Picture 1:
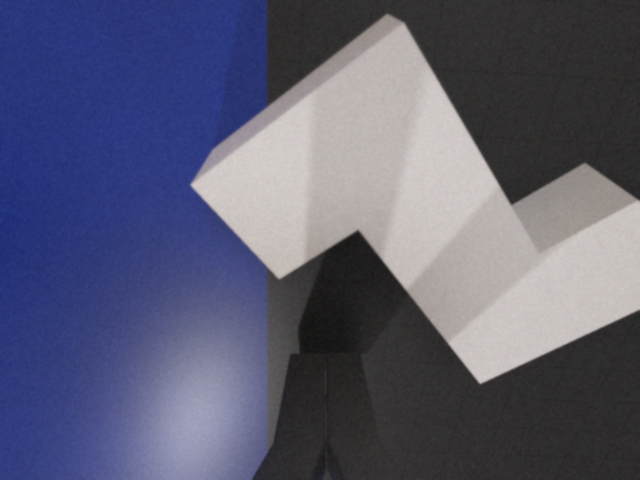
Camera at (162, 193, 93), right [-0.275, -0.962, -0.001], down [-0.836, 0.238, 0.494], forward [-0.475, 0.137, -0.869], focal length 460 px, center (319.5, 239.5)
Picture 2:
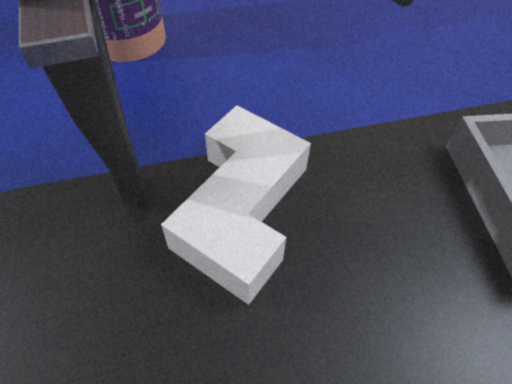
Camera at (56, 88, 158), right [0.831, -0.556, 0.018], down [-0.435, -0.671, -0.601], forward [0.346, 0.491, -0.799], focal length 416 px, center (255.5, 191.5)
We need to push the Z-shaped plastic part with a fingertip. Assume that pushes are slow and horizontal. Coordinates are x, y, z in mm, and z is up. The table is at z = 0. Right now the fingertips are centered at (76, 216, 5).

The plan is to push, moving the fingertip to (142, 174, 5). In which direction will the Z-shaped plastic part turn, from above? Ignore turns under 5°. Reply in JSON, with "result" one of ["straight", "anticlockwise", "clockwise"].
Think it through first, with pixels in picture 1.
The push goes from (325, 368) to (450, 64).
In picture 1, it goes mostly up.
The center of mass is at (438, 218). Projected to the push's height, it's at (433, 208).
The push's line passes left of the center of mass.
Pushing up, left of the center of mass, turns it clockwise.
Answer: {"result": "clockwise"}
